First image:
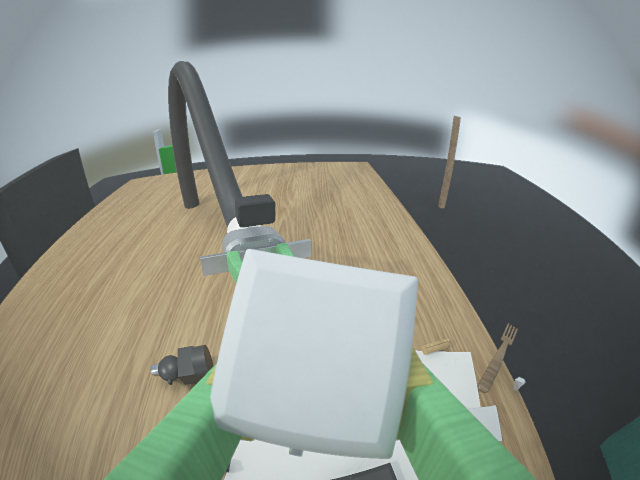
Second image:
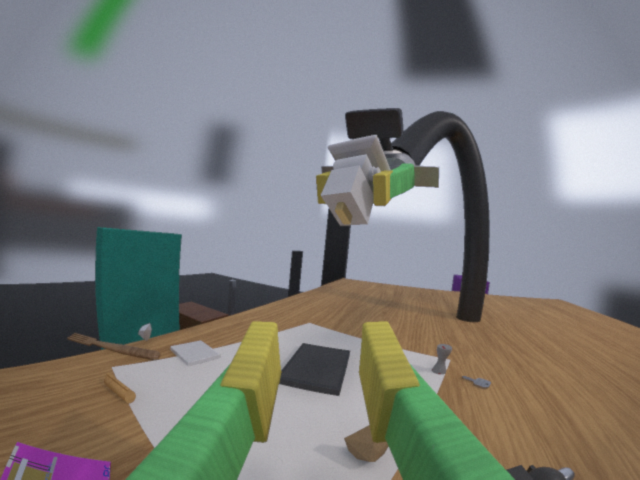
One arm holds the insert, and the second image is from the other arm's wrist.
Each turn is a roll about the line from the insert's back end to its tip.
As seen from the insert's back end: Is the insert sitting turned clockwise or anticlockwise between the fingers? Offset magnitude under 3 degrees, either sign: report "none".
Clockwise
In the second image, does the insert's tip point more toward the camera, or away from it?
Toward
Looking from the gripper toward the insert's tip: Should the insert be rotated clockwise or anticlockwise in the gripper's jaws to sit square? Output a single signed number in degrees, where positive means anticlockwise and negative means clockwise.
+10
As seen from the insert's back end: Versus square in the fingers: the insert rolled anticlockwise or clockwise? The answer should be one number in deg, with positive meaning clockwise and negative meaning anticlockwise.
+10
